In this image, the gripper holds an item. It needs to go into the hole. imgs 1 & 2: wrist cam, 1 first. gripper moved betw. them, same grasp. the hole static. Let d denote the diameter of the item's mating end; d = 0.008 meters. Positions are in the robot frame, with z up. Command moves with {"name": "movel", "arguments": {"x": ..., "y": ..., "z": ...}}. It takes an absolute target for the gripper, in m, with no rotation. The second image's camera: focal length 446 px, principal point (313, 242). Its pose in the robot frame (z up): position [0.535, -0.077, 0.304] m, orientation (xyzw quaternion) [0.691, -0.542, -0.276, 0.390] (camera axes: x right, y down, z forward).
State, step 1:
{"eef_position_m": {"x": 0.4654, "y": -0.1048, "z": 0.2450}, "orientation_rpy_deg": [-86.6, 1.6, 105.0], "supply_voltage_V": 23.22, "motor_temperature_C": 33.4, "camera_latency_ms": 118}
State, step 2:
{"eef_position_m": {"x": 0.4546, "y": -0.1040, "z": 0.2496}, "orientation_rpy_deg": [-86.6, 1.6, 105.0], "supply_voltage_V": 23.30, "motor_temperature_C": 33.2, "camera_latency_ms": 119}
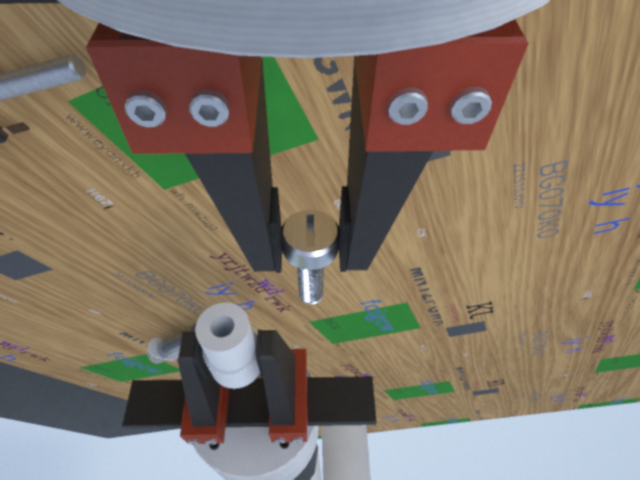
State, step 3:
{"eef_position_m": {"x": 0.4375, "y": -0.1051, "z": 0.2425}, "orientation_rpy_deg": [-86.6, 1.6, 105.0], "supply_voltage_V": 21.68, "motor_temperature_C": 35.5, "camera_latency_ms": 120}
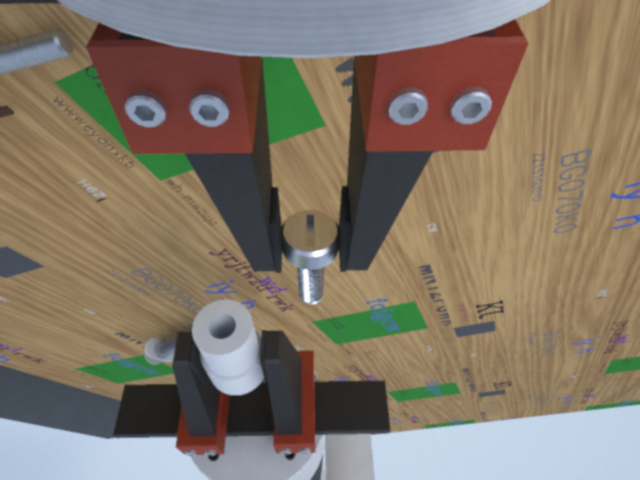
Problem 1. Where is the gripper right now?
{"x": 0.4375, "y": -0.1051, "z": 0.2425}
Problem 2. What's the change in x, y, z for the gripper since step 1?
{"x": -0.0279, "y": -0.0003, "z": -0.0025}
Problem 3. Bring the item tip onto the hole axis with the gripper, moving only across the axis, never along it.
{"name": "movel", "arguments": {"x": 0.4304, "y": -0.0780, "z": 0.2496}}
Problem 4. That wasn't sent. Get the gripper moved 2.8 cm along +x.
{"name": "movel", "arguments": {"x": 0.4655, "y": -0.1051, "z": 0.2425}}
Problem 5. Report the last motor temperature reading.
35.5 C
